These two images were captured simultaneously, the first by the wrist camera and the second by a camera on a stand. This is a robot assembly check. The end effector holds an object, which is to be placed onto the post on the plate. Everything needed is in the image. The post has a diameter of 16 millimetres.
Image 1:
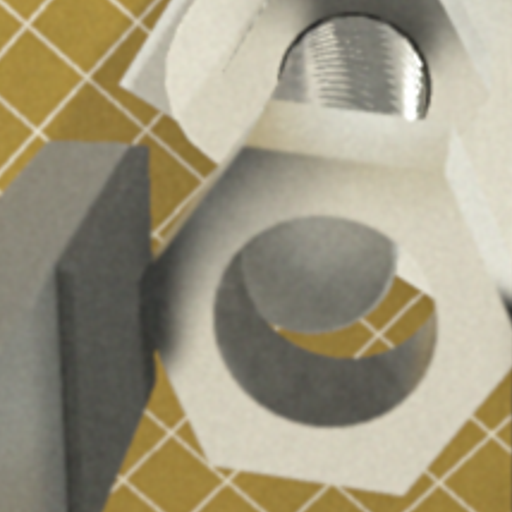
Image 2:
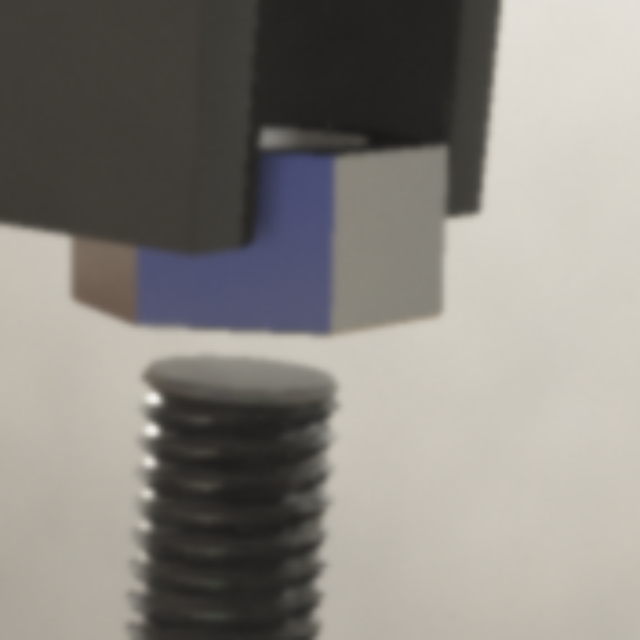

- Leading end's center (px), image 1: (343, 261)
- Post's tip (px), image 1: (306, 251)
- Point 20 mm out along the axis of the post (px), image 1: (277, 355)
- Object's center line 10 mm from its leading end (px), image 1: (329, 305)
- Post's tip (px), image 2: (241, 372)
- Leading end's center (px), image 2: (256, 309)
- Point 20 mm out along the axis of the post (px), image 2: (259, 117)
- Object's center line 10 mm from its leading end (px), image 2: (258, 183)
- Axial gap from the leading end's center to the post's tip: 4.5 mm
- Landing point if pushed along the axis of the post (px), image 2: (252, 365)
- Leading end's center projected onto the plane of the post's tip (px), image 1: (348, 240)
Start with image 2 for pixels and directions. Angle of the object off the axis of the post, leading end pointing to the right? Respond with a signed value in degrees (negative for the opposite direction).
3
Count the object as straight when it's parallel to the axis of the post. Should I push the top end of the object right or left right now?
Right
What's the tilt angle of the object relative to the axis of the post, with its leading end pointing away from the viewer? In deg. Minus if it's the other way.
-1
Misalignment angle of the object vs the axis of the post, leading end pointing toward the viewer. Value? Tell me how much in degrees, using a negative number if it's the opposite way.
1
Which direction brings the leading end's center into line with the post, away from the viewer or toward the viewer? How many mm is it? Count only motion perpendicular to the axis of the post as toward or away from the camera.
3.6 mm toward
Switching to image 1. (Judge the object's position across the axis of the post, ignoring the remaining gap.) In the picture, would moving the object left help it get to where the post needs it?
Yes
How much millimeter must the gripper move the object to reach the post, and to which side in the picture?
3.1 mm to the left
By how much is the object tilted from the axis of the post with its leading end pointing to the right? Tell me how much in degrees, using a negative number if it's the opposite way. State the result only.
1
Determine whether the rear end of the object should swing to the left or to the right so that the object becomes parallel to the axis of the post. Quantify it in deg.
1° right
